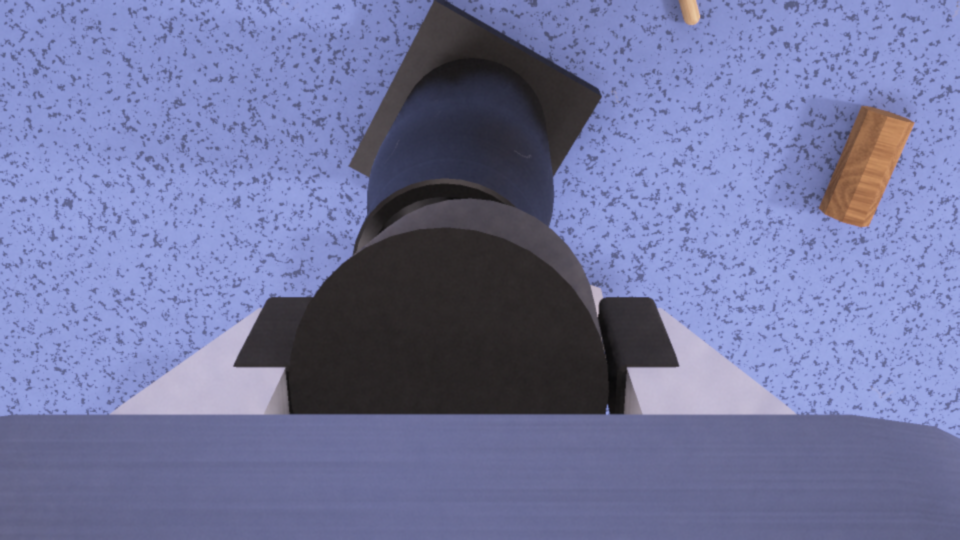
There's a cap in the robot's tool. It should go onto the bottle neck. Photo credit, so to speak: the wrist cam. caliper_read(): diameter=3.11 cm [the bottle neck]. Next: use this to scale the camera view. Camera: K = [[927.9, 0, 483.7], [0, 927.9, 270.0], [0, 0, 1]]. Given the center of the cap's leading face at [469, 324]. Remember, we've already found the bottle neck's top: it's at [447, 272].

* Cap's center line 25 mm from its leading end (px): [450, 376]
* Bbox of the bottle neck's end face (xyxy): [355, 184, 538, 354]
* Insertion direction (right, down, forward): [0.03, -0.37, 0.93]
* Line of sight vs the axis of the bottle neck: 22°
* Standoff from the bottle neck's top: 18.7 mm
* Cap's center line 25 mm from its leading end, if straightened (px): [459, 414]
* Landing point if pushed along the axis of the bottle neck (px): [474, 275]
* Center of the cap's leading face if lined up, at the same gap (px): [438, 321]
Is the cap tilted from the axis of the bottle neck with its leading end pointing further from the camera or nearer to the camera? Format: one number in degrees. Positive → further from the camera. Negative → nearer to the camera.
11
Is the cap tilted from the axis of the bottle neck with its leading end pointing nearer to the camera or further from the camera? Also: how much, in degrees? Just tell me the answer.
Further, 11°
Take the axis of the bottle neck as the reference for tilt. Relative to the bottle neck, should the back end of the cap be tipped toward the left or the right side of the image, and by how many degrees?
Toward the right side, 4 degrees
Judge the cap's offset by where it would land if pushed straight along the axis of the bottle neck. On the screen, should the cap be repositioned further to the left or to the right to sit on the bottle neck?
It should be repositioned further to the left.
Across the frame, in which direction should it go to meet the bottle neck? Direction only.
left
